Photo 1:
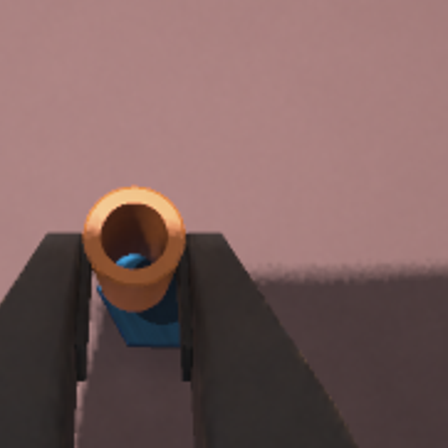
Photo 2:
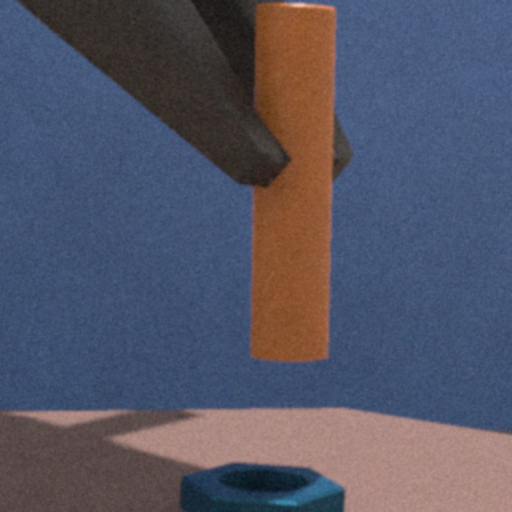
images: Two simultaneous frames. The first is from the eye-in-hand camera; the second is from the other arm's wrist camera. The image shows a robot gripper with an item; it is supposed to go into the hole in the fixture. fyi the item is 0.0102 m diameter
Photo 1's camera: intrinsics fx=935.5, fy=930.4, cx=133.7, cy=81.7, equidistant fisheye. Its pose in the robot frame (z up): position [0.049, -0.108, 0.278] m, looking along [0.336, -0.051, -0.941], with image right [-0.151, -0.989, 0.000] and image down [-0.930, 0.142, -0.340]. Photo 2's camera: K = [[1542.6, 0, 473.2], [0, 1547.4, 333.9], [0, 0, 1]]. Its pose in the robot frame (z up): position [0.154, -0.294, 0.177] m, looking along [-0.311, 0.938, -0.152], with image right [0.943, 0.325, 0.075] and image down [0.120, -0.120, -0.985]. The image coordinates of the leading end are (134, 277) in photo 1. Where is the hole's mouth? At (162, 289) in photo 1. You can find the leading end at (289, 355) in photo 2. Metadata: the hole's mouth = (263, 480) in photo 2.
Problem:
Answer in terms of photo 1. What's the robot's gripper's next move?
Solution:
Tilt the item's top 2.6 degrees up in the image, pivoting on its leading end. Shift the item 4.6 mm right. Then guide it straight in.
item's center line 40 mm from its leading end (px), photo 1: (134, 242)
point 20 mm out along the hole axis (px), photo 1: (166, 272)
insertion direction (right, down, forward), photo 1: [0.00, 0.34, 0.94]
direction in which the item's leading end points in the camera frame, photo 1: [0.00, 0.30, 0.95]
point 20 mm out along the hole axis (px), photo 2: (271, 329)
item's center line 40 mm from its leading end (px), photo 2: (295, 47)
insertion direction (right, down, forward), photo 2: [-0.08, 0.99, 0.15]
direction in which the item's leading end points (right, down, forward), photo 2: [-0.04, 0.99, 0.13]
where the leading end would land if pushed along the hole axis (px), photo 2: (282, 474)
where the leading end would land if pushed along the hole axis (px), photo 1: (134, 290)
